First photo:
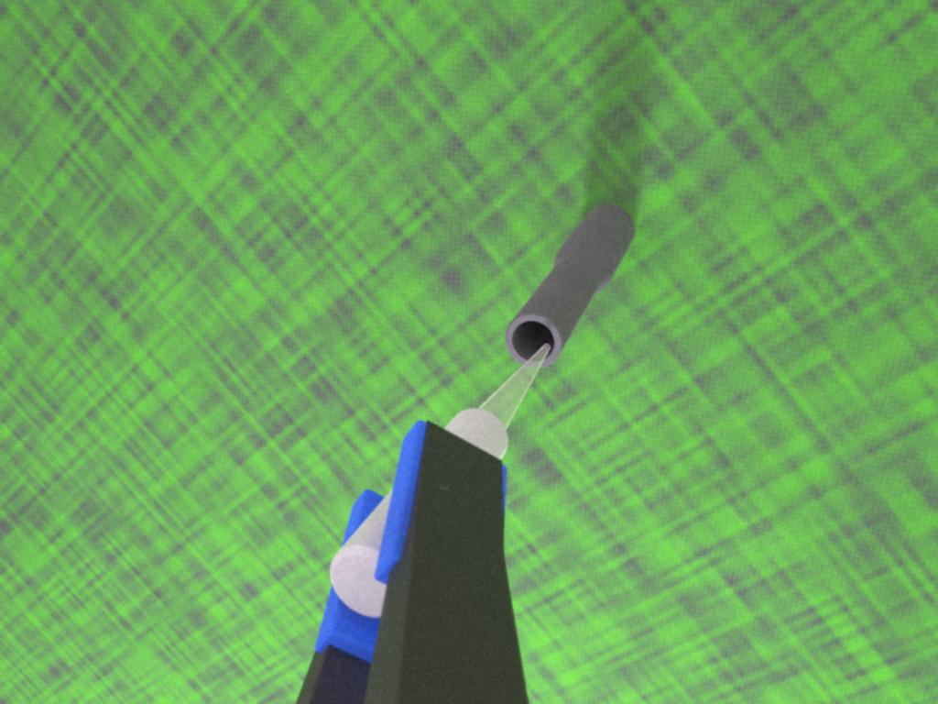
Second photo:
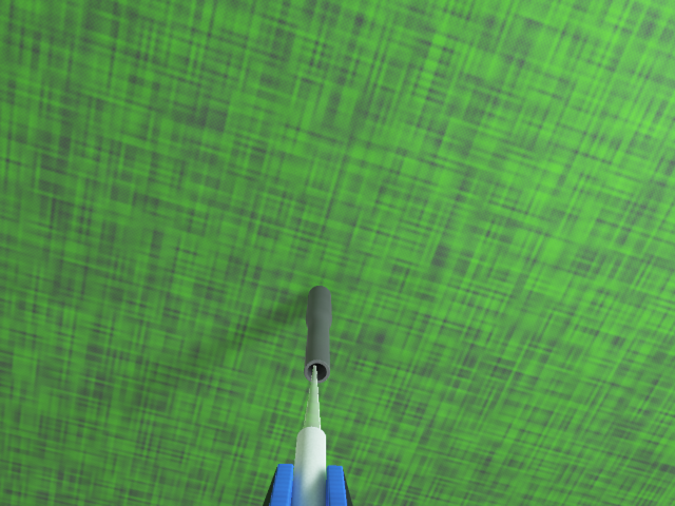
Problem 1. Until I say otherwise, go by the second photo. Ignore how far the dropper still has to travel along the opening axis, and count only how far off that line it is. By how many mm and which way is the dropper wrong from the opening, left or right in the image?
1.4 mm left
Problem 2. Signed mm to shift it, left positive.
-1.4 mm
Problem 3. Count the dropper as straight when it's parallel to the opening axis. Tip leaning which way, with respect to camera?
Toward the camera.
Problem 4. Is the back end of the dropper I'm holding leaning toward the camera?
No.
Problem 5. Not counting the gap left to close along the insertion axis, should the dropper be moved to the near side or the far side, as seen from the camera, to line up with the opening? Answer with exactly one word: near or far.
far
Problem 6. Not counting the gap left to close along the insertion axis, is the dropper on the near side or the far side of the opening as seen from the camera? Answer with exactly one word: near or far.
near
